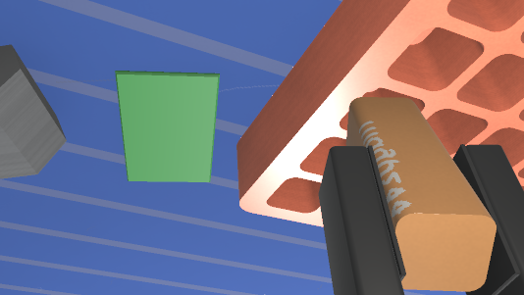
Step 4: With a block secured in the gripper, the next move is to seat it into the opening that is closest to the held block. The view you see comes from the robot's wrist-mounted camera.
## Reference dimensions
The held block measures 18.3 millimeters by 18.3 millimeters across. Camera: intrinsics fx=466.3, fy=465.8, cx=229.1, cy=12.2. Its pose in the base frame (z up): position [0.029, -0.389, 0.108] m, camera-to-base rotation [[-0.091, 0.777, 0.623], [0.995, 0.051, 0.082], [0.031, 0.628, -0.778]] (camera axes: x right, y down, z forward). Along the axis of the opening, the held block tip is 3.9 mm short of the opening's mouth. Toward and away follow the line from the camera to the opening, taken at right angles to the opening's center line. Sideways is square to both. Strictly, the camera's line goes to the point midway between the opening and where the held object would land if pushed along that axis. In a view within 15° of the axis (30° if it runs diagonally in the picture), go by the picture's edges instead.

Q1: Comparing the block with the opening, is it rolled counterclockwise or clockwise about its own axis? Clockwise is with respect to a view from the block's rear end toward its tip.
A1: counterclockwise
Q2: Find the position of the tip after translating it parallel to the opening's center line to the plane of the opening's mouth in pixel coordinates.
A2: (376, 115)
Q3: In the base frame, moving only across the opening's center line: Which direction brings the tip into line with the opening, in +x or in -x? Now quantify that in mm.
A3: -x, 0.2 mm
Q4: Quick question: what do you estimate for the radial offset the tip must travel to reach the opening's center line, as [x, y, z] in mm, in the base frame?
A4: [-0.2, 1.4, 0.0]
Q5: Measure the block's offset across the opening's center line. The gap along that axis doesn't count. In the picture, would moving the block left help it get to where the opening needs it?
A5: No
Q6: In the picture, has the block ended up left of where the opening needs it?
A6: Yes
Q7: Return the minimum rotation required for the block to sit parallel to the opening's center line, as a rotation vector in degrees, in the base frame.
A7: [-6, 21, 0]
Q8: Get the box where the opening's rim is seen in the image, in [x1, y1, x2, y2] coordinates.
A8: [334, 84, 430, 141]
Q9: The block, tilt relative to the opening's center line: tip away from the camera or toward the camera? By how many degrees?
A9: away, 21°
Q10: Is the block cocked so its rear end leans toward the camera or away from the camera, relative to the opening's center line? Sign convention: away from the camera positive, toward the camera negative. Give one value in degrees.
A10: -21
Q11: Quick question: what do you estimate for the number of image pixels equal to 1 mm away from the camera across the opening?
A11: 2.1
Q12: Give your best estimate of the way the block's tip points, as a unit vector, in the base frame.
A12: [0.35, 0.11, -0.93]
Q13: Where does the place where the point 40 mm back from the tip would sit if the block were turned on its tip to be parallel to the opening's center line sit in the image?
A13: (433, 278)
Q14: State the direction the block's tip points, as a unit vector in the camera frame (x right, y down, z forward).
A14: [0.05, -0.31, 0.95]
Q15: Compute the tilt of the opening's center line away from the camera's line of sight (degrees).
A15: 54°
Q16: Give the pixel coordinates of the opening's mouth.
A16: (381, 115)
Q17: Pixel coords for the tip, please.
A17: (380, 126)
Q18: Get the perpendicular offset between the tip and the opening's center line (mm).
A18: 1.4 mm
